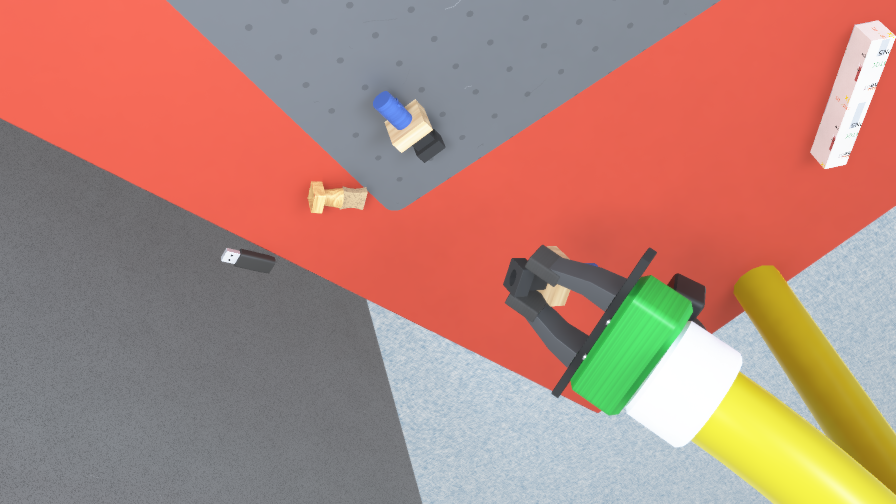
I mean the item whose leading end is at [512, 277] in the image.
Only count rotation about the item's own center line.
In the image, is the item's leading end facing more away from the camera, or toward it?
toward

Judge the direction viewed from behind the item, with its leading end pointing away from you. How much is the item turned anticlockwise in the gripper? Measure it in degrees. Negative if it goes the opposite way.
-13.2
